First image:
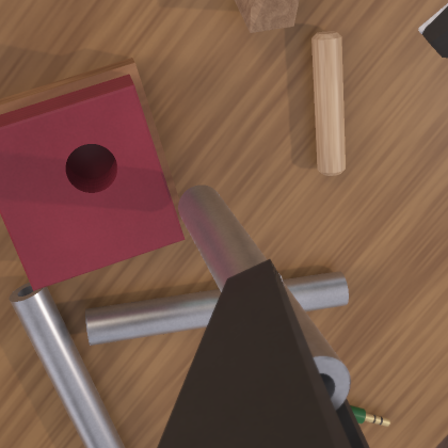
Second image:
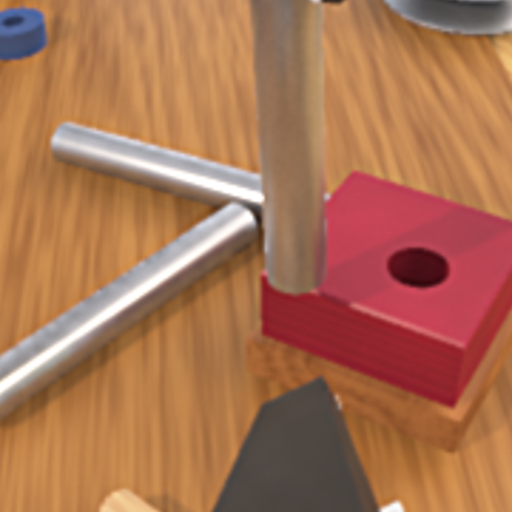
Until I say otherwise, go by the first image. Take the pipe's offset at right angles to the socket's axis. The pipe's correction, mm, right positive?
-28.8 mm
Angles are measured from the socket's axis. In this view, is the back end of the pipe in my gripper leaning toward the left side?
No
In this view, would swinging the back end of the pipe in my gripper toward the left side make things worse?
No
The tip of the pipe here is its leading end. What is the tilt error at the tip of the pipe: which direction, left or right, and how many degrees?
Left, 3°
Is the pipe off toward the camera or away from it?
away
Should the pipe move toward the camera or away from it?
toward
